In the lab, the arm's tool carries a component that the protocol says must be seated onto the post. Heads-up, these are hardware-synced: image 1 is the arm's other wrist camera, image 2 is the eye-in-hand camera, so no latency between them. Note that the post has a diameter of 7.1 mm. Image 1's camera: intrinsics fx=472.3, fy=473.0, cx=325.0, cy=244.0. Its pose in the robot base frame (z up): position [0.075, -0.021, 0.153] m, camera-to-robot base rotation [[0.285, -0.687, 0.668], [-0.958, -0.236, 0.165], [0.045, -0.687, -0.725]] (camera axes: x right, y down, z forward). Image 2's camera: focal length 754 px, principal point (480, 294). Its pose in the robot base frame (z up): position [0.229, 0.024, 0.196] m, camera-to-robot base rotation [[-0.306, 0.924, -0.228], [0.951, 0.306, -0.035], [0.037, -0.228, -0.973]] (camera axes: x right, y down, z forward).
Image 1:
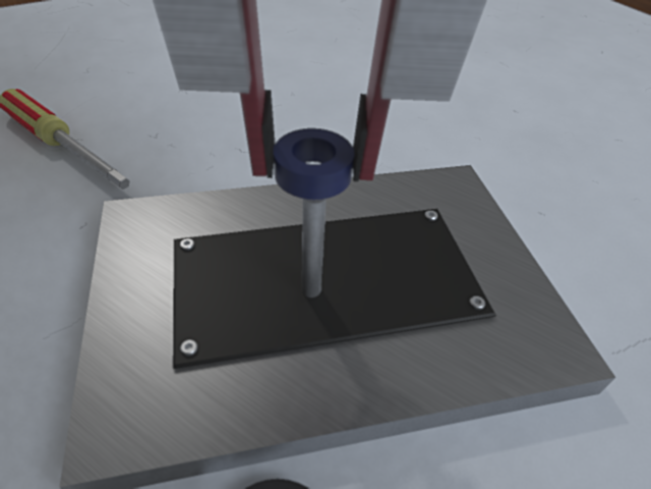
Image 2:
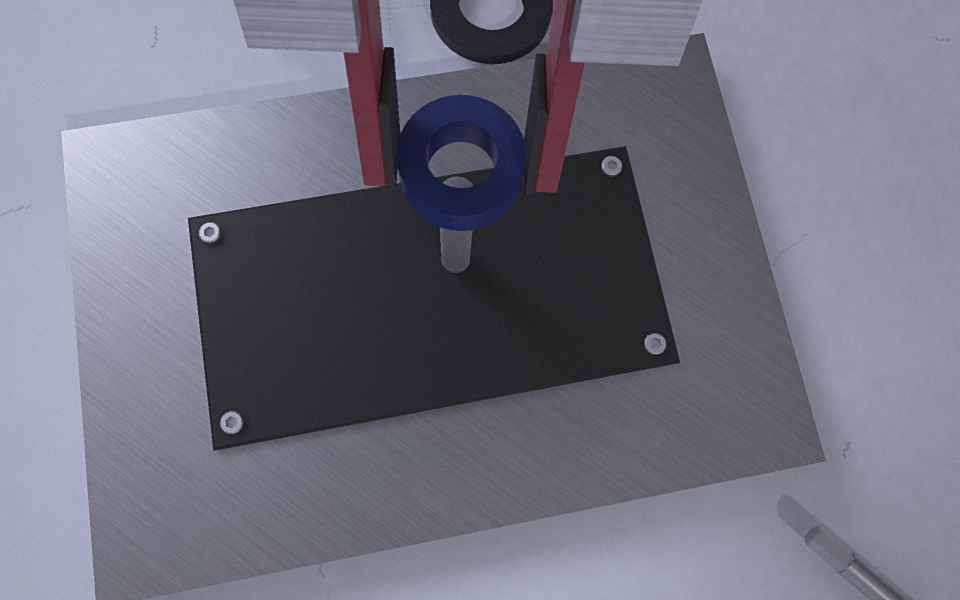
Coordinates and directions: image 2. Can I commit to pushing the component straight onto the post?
Yes. It's lined up and straight, so slide it straight on.
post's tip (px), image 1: (314, 195)
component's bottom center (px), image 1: (313, 175)
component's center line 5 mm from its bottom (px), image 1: (313, 160)
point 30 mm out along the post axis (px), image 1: (317, 105)
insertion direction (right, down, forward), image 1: [-0.04, 0.69, 0.73]
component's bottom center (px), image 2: (461, 173)
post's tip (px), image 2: (457, 193)
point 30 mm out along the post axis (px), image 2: (458, 123)
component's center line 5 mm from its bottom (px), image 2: (461, 162)
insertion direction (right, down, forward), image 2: [-0.04, 0.23, 0.97]
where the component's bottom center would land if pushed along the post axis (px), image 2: (460, 190)
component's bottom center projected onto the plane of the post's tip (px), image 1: (312, 197)
